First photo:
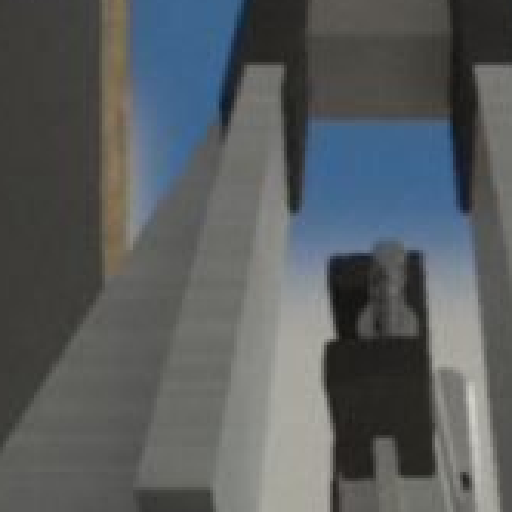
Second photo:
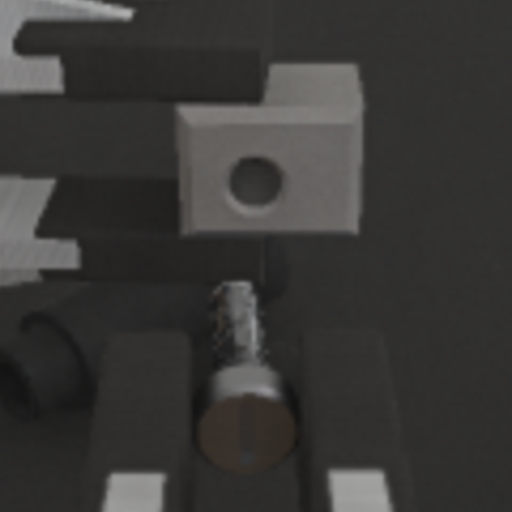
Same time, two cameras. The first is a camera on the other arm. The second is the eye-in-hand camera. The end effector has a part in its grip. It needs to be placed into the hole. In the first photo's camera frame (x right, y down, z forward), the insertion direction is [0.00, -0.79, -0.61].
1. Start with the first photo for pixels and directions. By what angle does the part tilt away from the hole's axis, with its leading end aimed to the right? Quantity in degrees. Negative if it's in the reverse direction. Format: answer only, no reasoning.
0

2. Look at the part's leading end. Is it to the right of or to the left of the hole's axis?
right

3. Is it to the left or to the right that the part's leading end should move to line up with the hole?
left

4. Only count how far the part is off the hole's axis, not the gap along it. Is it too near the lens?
Yes

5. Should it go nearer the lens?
No

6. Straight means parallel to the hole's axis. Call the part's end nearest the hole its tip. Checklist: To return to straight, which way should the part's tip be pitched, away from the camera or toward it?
The tip should be pitched 3° away from the camera.

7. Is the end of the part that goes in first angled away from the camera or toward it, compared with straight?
toward

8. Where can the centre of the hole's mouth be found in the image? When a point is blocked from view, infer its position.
[372, 82]

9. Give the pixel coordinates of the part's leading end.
[388, 250]

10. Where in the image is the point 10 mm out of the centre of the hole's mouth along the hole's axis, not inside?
[372, 130]

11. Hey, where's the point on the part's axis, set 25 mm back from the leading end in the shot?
[387, 333]

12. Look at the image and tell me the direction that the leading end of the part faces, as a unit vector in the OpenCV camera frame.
[0.00, -0.76, -0.65]

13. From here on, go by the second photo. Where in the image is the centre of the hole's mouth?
[255, 186]

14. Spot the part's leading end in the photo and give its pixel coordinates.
[234, 301]

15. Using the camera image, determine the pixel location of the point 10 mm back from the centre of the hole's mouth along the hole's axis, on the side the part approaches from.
[256, 219]

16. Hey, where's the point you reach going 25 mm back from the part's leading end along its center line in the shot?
[246, 425]

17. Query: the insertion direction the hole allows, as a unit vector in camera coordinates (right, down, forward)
[-0.01, -0.59, 0.81]

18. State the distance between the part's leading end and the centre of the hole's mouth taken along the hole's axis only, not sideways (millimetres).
35.8 mm

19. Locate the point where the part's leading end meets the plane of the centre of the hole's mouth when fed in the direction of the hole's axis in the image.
[234, 168]

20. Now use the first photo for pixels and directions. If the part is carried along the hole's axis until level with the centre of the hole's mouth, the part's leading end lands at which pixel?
[390, 94]
